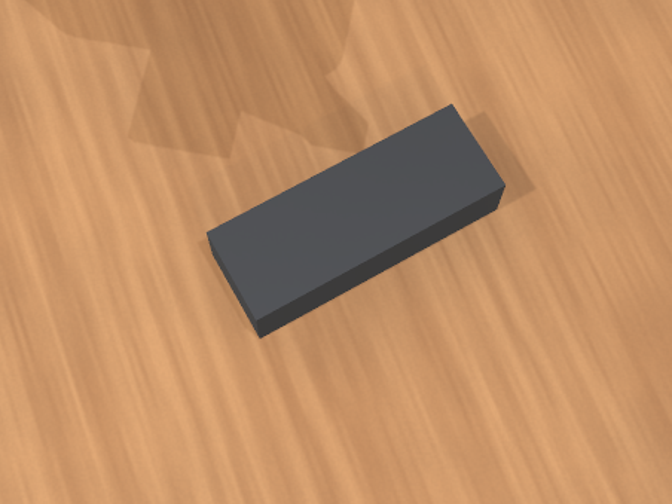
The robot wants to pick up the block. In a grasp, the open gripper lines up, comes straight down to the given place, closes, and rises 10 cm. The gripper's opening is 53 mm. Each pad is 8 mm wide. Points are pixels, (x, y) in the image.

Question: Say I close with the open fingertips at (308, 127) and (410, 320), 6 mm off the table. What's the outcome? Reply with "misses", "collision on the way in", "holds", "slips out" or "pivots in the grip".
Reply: holds
